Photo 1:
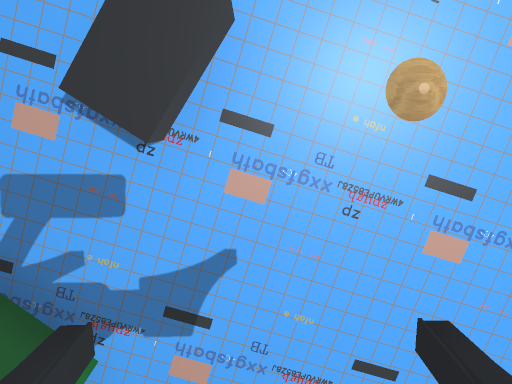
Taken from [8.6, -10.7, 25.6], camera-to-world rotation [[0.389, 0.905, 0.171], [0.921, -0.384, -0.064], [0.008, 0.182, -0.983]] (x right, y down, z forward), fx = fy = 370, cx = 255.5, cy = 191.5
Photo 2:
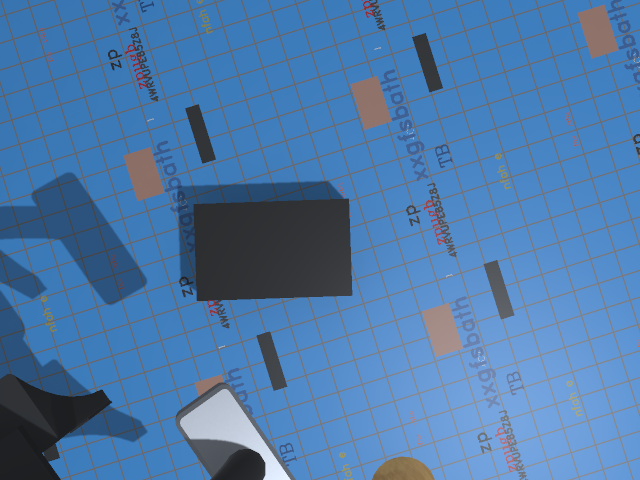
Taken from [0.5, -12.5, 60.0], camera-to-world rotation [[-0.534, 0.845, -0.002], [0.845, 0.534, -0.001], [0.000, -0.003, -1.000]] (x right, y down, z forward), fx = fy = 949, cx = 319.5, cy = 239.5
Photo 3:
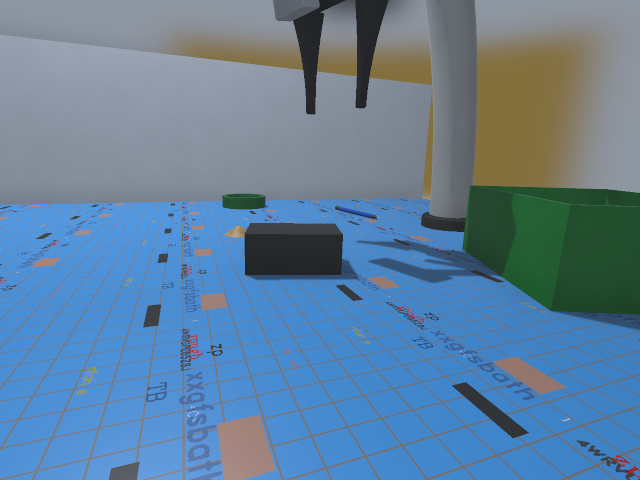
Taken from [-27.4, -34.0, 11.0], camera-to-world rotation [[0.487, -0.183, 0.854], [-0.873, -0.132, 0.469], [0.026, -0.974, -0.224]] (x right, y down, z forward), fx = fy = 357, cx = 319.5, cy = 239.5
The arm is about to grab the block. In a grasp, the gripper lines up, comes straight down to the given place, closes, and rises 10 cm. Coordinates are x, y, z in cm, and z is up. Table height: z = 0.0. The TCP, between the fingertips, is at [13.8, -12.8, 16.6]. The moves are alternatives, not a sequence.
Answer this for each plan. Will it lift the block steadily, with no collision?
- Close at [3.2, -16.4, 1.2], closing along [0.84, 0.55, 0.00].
Yes
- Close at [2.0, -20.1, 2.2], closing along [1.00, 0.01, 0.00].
No
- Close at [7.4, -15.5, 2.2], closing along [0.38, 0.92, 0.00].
No
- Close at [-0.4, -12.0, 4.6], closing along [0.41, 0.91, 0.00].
No
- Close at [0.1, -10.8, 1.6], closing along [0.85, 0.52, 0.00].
Yes
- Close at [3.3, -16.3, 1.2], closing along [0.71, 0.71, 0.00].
Yes
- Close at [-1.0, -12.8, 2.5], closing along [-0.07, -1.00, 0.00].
No
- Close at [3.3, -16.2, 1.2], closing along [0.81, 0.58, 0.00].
Yes
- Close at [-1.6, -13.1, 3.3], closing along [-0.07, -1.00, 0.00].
No
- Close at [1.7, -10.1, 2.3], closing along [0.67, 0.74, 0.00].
No
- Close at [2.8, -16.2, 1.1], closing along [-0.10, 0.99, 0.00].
No
